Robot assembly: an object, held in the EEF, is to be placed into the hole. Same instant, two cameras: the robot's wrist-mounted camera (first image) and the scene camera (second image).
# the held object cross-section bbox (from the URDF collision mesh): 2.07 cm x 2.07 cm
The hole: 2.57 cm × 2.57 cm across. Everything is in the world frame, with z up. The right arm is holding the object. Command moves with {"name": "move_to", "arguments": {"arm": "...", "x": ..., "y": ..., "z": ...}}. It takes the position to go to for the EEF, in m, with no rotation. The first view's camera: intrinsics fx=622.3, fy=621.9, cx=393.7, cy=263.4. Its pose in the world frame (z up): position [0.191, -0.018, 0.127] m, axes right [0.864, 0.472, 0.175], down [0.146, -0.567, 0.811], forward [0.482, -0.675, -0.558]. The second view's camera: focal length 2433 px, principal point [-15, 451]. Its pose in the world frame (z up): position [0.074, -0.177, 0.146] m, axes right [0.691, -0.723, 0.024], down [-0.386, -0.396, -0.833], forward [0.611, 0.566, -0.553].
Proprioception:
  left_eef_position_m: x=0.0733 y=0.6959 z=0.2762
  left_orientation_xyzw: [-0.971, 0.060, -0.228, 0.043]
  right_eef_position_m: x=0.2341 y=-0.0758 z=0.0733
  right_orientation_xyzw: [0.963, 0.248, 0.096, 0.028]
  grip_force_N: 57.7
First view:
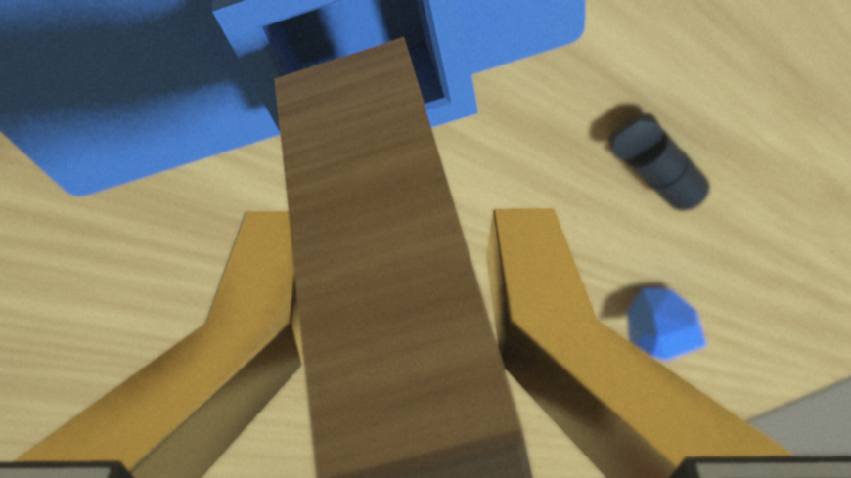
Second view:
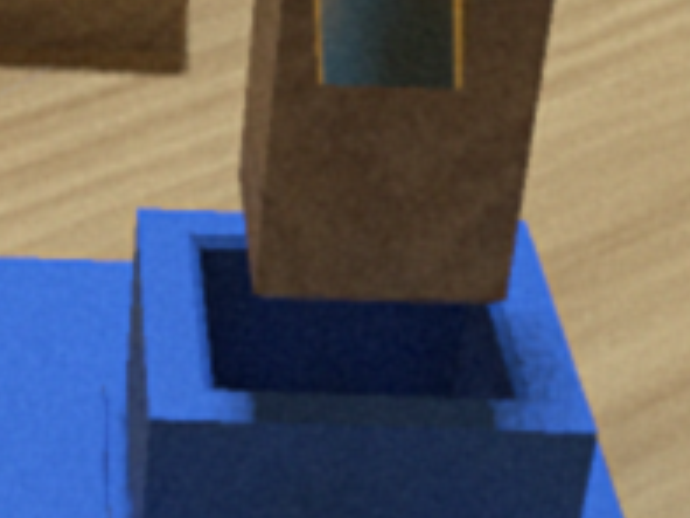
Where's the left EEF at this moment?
x=0.0733 y=0.6959 z=0.2762
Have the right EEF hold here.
{"name": "move_to", "arguments": {"arm": "right", "x": 0.2341, "y": -0.0758, "z": 0.0733}}
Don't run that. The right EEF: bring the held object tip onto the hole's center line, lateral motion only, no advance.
{"name": "move_to", "arguments": {"arm": "right", "x": 0.2356, "y": -0.0742, "z": 0.0733}}
